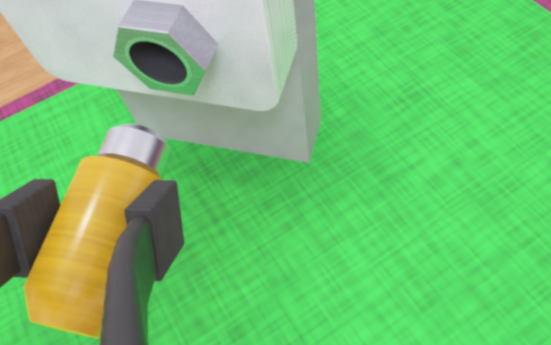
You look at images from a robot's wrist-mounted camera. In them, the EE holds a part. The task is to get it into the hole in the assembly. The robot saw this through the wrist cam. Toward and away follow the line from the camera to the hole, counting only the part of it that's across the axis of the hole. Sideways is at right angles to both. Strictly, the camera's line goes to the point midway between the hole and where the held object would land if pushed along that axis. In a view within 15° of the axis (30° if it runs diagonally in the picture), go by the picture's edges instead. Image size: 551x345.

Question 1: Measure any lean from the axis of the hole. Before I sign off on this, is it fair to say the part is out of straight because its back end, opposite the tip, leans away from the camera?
Yes
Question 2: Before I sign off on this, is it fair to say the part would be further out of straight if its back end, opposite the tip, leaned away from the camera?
Yes
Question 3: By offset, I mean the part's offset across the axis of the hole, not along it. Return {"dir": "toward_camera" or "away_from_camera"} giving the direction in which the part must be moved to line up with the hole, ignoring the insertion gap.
{"dir": "away_from_camera"}
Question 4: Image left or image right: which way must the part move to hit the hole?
Image left
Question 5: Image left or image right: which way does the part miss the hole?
Image right
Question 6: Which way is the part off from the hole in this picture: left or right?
right
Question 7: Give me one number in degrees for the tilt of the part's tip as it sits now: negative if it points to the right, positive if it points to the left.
+4°
